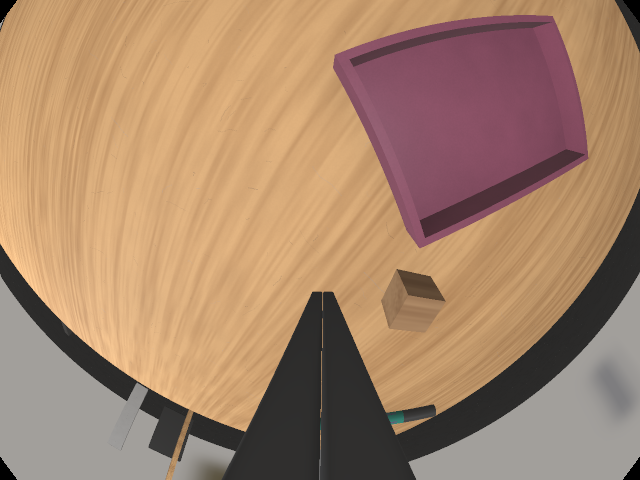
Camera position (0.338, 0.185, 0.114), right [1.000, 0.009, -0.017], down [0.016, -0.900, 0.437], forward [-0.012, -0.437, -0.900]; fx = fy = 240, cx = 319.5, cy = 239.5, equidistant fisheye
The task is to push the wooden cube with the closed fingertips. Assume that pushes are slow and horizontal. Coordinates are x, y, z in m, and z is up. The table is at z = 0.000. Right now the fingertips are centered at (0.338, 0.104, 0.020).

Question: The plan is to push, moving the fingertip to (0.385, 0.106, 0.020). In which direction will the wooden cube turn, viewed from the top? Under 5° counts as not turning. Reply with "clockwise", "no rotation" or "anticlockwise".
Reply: clockwise

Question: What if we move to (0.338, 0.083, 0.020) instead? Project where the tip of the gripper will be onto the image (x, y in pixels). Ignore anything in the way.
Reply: (322, 329)
